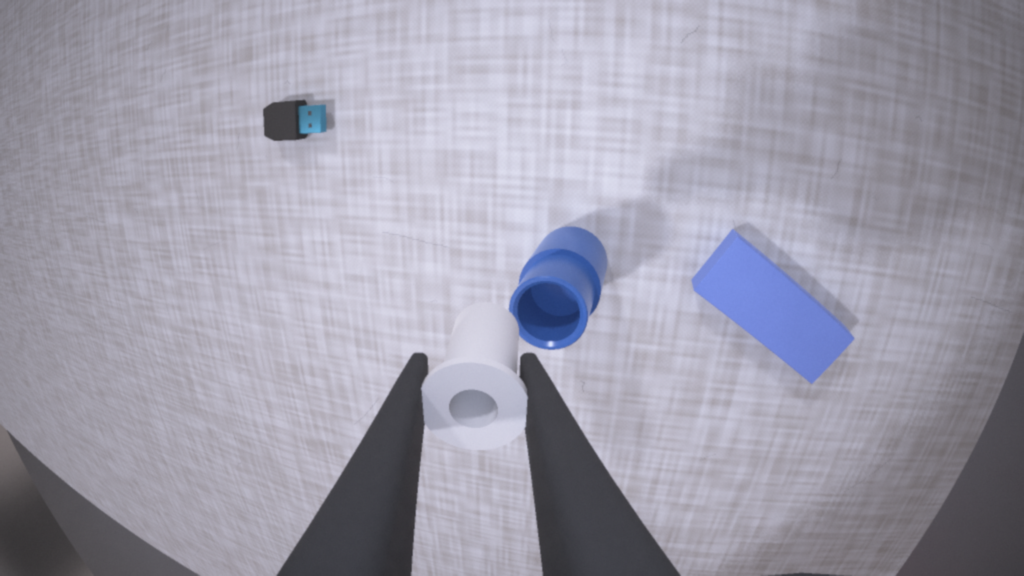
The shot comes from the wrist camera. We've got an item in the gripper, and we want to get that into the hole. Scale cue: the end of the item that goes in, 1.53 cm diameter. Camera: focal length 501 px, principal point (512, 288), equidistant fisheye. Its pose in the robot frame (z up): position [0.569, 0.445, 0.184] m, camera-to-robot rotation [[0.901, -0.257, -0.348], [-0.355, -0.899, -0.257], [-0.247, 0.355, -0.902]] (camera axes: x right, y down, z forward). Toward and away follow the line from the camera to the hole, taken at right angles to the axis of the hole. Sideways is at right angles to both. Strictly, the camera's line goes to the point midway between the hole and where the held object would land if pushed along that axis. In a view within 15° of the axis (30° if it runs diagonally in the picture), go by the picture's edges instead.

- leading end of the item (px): (486, 331)
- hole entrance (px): (547, 314)
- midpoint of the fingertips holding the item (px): (474, 372)
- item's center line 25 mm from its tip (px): (475, 395)
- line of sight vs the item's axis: 29.7°
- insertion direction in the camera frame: [0.25, -0.36, 0.90]
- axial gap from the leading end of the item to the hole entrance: 32 mm
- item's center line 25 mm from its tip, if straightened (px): (448, 387)

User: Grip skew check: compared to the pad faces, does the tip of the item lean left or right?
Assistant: right

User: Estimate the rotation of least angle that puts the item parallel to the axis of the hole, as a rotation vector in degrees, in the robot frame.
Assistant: [-7, -10, 0]

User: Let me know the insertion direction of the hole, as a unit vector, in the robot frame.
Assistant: [0.00, 0.00, -1.00]

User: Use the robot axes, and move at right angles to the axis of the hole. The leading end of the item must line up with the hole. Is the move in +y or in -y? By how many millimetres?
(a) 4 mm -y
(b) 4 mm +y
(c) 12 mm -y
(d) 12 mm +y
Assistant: c

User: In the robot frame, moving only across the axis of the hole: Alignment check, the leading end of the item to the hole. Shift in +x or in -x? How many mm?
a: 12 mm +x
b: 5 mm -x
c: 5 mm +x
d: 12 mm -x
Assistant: c

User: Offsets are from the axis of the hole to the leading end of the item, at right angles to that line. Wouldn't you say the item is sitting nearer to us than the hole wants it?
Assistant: Yes

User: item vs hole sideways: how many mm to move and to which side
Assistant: 12 mm, right

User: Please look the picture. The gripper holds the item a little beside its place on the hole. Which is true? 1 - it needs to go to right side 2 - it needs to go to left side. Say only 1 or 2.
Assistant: 1
